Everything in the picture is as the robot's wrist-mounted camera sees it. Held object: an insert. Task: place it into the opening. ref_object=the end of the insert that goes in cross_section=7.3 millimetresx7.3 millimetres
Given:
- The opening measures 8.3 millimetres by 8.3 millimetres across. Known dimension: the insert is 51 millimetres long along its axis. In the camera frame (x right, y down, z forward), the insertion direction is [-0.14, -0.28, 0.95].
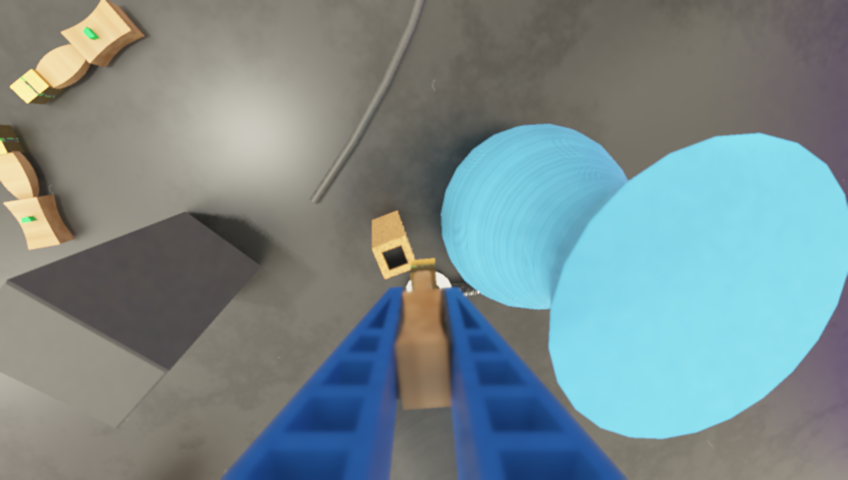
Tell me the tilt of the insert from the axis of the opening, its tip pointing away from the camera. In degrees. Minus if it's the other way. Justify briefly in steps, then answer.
Tip at (424, 270)
50 mm back along its center line: (424, 372)
If it were straight, that would be at (465, 375)
The difference has a component of 12.7 px closer to the camera
At about 4.84 px/mm, that's 12.7 / 4.84 = 2.6 mm
Its tail end leans asin(2.6 / 50) = 3° that way, so its tip points farther from the camera
Answer: 3

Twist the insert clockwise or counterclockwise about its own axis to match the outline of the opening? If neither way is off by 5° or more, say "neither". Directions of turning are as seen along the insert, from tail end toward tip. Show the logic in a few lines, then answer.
Across its tip, its midline runs from (412, 271) to (435, 269)
Matched to the opening, that would run from (413, 273) to (435, 266)
So it's rolled about 14° clockwise
Answer: Counterclockwise

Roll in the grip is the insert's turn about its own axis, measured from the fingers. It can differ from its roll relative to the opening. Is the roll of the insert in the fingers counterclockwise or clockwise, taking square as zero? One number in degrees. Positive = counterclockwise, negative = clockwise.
5

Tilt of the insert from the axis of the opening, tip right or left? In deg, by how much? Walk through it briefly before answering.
Tip at (424, 270)
50 mm back along its center line: (424, 372)
If it were straight, that would be at (465, 375)
The difference has a component of 38.9 px left
At about 5.83 px/mm, that's 38.9 / 5.83 = 6.7 mm
Its tail end leans asin(6.7 / 50) = 8° that way, so its tip points right
Answer: 8° right

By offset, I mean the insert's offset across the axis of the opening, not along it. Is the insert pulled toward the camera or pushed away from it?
pulled

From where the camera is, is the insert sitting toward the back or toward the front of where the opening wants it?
front

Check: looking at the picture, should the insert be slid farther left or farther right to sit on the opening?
Farther left

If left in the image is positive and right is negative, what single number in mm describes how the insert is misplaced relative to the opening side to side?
-8.4 mm
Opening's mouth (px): (395, 257)
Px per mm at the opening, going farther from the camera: 2.4
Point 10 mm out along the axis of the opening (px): (397, 267)
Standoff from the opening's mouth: 26.5 mm
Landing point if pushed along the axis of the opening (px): (414, 245)
